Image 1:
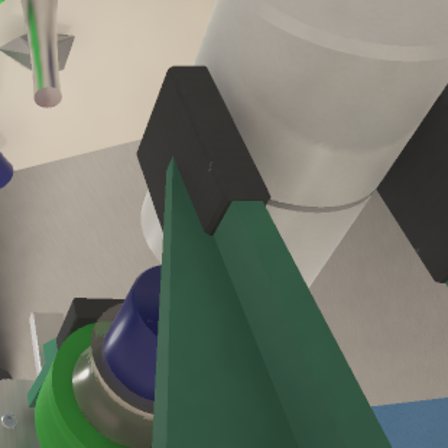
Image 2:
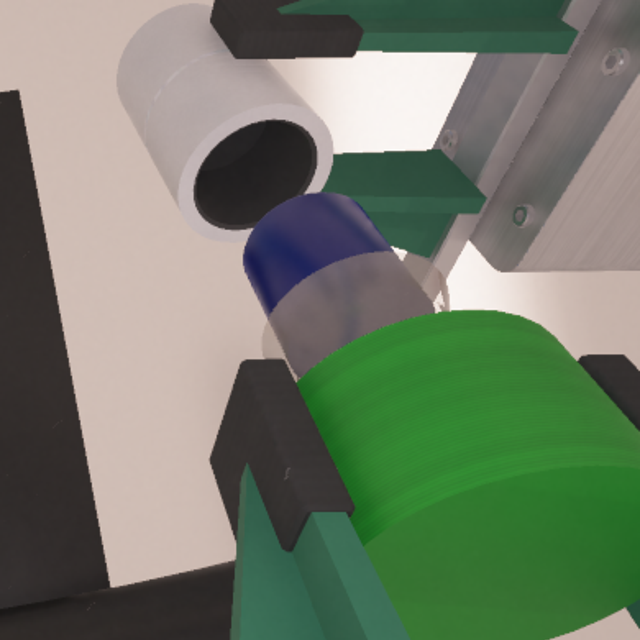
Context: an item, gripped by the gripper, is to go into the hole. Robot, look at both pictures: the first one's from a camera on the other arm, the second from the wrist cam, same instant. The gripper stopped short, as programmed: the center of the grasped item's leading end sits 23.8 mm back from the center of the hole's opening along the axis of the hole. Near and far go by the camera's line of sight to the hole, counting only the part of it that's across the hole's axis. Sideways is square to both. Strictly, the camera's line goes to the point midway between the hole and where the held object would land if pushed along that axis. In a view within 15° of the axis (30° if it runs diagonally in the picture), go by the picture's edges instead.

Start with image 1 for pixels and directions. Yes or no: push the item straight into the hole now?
No. Swing the item's back end 4.1 deg to the right and 2.8 deg toward the viewer, pivoting on its tip. Shift the item 1 mm to the right. Then push it straight in.
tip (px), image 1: (183, 306)
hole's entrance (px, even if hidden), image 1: (226, 234)
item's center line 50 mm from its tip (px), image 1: (119, 402)
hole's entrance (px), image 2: (254, 177)
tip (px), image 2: (302, 243)
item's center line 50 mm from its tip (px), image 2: (433, 459)
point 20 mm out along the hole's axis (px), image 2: (295, 235)
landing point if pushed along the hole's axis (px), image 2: (253, 173)
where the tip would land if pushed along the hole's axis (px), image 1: (219, 232)
